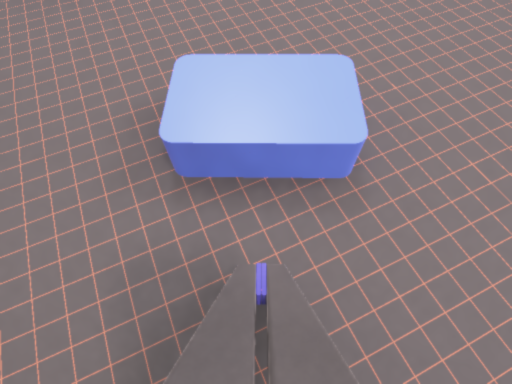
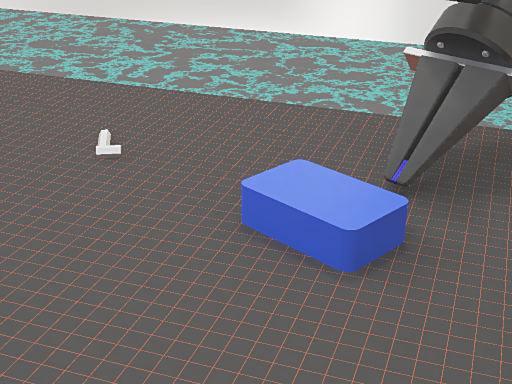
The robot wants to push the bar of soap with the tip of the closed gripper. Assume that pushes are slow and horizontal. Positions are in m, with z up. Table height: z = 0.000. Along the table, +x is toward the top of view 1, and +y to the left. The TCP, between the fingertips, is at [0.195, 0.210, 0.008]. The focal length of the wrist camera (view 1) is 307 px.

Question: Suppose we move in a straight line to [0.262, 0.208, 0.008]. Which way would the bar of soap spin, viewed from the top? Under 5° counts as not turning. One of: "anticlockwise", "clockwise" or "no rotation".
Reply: no rotation

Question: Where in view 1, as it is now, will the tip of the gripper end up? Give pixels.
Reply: [264, 134]

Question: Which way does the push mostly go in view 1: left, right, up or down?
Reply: up

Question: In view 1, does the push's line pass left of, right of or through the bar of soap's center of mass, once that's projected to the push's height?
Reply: Through it
